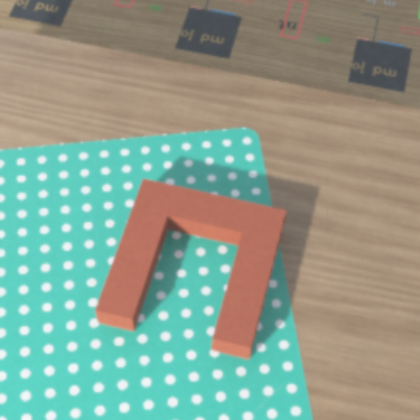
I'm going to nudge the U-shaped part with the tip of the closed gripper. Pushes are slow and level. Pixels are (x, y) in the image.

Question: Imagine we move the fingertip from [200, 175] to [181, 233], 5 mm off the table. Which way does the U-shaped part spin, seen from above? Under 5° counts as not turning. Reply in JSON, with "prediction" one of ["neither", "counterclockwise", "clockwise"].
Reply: {"prediction": "counterclockwise"}

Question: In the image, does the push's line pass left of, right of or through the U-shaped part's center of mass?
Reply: Left of it

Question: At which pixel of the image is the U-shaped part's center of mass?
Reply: [197, 255]
